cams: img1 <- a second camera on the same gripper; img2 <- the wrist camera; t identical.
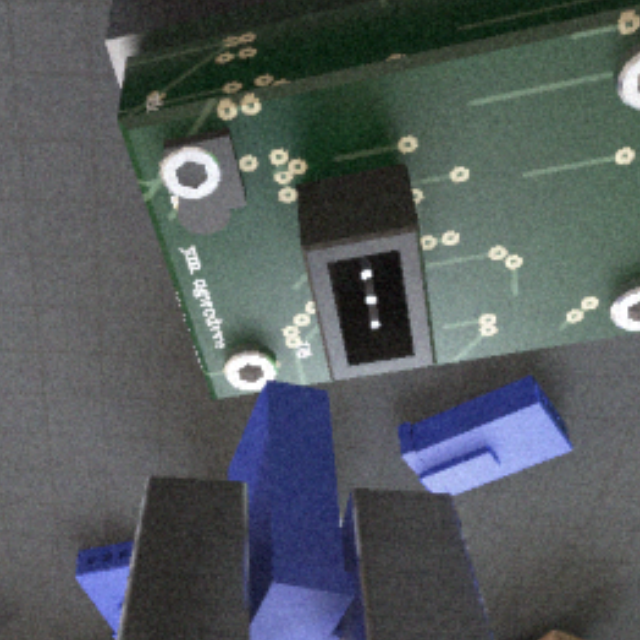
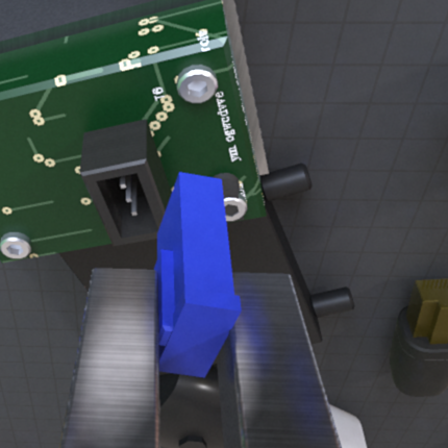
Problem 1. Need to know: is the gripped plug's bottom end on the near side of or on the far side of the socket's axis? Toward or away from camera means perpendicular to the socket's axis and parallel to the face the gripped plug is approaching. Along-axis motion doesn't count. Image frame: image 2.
Near side
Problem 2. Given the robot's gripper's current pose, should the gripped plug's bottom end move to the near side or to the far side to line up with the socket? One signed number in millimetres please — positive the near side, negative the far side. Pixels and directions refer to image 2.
-7.5
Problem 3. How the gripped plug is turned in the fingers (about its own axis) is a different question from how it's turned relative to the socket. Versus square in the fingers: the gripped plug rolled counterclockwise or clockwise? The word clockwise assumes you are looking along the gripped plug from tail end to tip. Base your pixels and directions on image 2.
Clockwise
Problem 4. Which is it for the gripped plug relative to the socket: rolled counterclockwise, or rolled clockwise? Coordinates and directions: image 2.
Clockwise
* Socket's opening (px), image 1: (372, 310)
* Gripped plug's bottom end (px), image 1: (276, 428)
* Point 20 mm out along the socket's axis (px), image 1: (398, 486)
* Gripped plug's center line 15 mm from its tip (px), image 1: (282, 569)
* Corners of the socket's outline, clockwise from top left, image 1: (326, 262), (399, 249), (415, 355), (348, 366)
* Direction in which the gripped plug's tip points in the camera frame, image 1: [0.05, -0.70, 0.71]
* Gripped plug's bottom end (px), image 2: (187, 206)
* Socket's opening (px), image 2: (128, 207)
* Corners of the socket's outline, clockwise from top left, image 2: (95, 181), (136, 172), (159, 231), (121, 238)
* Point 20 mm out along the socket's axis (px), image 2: (125, 317)
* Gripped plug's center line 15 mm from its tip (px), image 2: (193, 297)
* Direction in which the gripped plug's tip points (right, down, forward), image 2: [0.05, -0.70, 0.71]
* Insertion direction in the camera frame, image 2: [0.05, -0.70, 0.71]
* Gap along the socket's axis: 7.5 mm
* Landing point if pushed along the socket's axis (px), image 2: (185, 169)
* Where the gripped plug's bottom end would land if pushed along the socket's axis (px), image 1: (274, 369)
